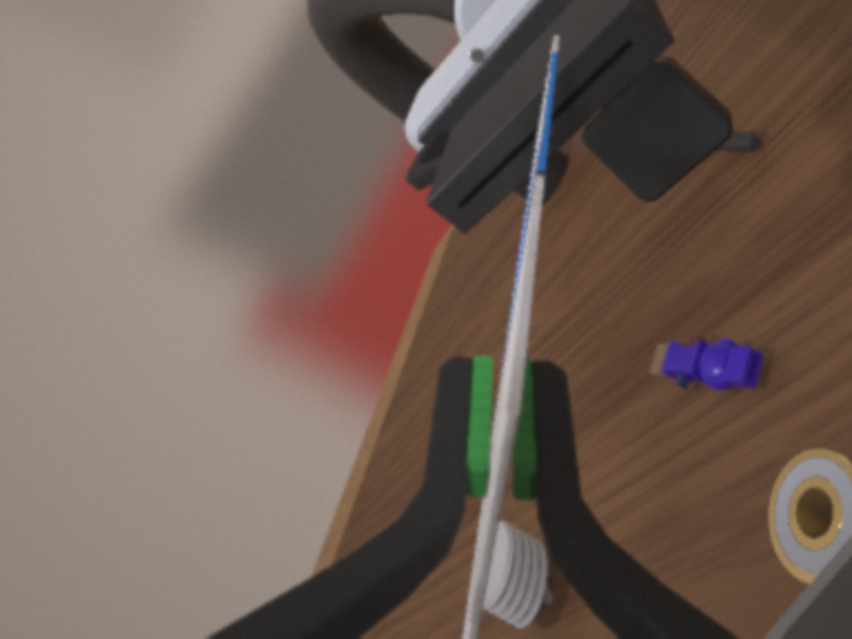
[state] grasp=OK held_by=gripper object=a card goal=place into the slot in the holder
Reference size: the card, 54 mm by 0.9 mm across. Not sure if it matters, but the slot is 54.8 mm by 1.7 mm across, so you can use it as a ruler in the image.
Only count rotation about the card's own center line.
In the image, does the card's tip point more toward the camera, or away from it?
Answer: away
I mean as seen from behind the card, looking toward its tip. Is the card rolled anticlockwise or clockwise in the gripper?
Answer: clockwise
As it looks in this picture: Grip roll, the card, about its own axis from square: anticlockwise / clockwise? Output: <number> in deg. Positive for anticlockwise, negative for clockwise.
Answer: -6.4
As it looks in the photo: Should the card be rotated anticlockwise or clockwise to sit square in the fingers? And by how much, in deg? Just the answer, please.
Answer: 6.4 deg anticlockwise
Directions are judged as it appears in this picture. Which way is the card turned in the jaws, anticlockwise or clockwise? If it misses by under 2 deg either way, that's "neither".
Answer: clockwise
